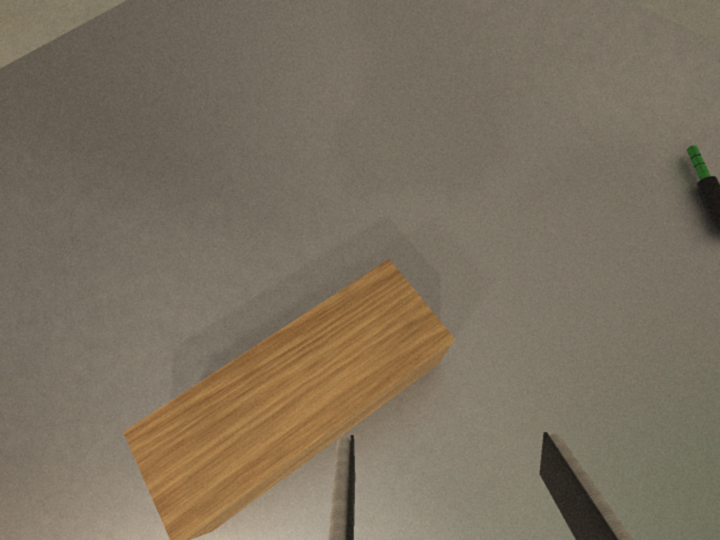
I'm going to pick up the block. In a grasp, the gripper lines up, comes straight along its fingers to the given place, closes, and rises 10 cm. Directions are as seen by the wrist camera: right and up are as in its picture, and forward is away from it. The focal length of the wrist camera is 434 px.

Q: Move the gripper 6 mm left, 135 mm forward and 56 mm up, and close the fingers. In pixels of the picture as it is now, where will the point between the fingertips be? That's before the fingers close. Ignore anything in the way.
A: (387, 248)

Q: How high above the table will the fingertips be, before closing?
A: 48 mm

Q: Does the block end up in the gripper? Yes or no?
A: No

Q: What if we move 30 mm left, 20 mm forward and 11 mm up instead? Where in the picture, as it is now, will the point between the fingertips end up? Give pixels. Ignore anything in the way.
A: (325, 383)

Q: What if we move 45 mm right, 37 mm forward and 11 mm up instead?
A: (563, 370)

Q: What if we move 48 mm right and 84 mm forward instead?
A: (519, 371)

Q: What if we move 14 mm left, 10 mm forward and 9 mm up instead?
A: (386, 401)

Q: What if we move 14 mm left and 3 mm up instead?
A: (389, 441)

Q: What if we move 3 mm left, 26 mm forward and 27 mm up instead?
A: (421, 325)

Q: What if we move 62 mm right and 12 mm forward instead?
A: (672, 435)
